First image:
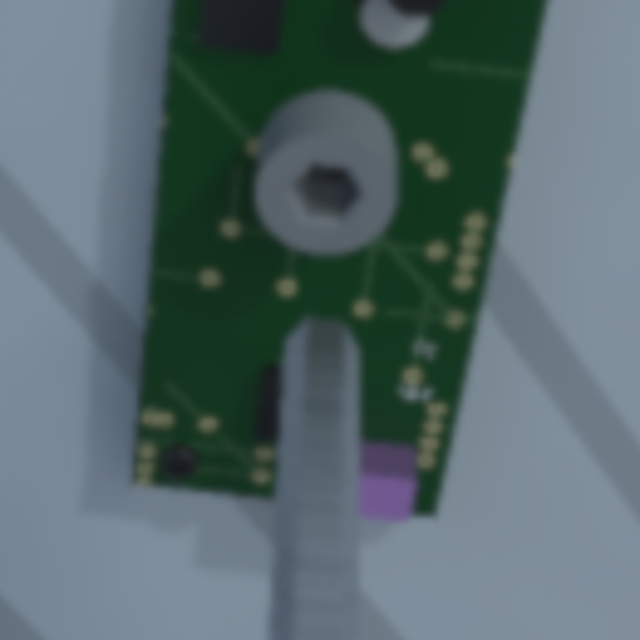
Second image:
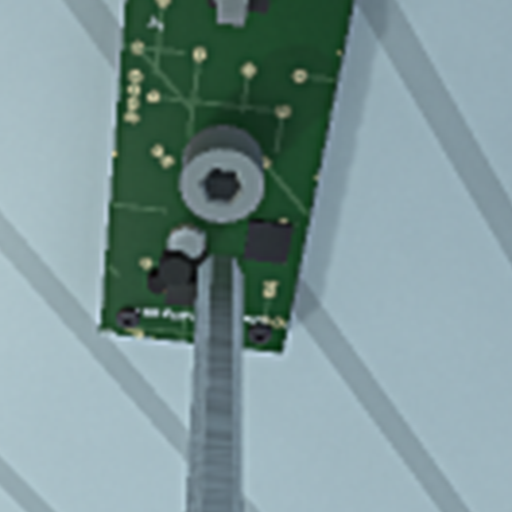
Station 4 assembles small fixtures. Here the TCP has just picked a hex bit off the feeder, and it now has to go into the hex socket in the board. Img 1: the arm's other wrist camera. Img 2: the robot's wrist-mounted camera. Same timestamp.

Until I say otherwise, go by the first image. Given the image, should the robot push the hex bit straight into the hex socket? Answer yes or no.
Yes. It's lined up and straight, so guide it straight in.
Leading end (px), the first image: (321,342)
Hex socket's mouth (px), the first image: (325,195)
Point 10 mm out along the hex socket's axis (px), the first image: (324,251)
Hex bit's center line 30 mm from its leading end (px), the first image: (314,588)
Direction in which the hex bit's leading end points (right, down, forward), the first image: [0.05, -0.55, 0.83]
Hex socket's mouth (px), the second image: (222,186)
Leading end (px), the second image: (220,269)
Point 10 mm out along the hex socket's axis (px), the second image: (221,218)
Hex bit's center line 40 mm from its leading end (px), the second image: (215,469)
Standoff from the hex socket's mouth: 24.4 mm
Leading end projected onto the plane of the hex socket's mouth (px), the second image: (222,186)
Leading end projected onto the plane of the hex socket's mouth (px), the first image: (325,195)
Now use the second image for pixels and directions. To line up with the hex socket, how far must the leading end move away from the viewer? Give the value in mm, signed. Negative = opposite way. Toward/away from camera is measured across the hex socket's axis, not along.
0.0
